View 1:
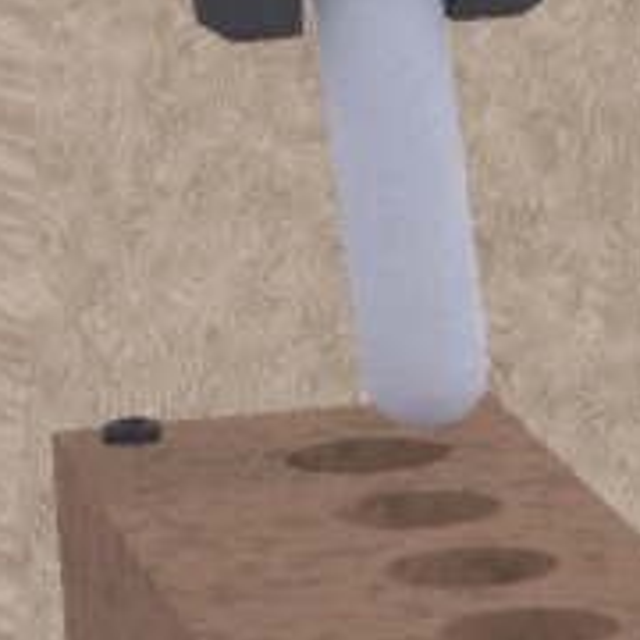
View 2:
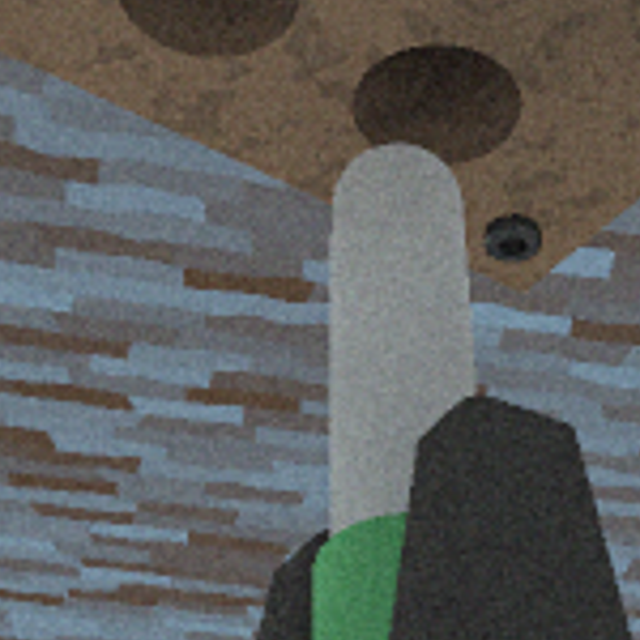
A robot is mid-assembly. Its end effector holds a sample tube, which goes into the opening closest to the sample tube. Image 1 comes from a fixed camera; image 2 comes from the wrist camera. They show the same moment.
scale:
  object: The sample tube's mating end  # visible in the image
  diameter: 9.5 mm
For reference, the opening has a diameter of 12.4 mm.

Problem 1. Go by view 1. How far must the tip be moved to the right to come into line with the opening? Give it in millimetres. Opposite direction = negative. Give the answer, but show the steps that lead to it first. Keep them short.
Tip at (432, 425), opening at (367, 455)
Gap along the axis ≈ 1.9 mm
Pushed straight in, it lands at (434, 449)
Its miss has a component of 66.8 px to the right
Scale that way ≈ 13.36 px/mm
Offset = 66.8 / 13.36 = 5.0 mm
Answer: -5.0
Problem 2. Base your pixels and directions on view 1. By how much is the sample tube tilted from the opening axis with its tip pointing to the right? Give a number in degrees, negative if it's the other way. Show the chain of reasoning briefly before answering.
Tip at (432, 425)
30 mm back along its center line: (381, 33)
If it were straight, that would be at (411, 28)
The difference has a component of 30.1 px to the left
At about 13.58 px/mm, that's 30.1 / 13.58 = 2.2 mm
Its back end leans asin(2.2 / 30) = 4° that way, so its tip points to the right
Answer: 4
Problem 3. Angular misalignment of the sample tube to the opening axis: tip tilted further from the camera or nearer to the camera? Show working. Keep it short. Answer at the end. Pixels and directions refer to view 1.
Tip at (432, 425)
30 mm back along its center line: (381, 33)
If it were straight, that would be at (411, 28)
The difference has a component of 2.5 px nearer to the camera
At about 2.09 px/mm, that's 2.5 / 2.09 = 1.2 mm
Its back end leans asin(1.2 / 30) = 2° that way, so its tip points further from the camera
Answer: further
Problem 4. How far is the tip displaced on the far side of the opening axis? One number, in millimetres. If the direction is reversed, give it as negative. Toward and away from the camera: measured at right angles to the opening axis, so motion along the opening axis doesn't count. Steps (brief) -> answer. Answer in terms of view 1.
View 1: tip at (432, 425), opening at (367, 455)
View 2: tip at (395, 165), opening at (436, 108)
Let g be the gap along the axis, d the offset away from view 1's camera, and s the offset to the right in view 1
s ≈ 5.0 mm
In view 1 it looks 2.0 mm out along the axis: 0.98 g + 0.22 d = 2.0
In view 2 it looks -3.1 mm across the axis (right is positive): 0.68 d - 0.74 s = -3.1
Solving: g = 1.8 mm, d = 0.9 mm
Answer: 0.9
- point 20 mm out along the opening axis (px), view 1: (353, 192)
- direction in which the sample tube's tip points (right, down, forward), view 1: [0.13, 0.95, 0.28]
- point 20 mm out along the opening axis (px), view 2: (440, 326)
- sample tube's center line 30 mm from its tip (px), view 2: (407, 492)
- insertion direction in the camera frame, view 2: [-0.01, -0.80, 0.60]
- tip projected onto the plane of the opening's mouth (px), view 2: (396, 147)
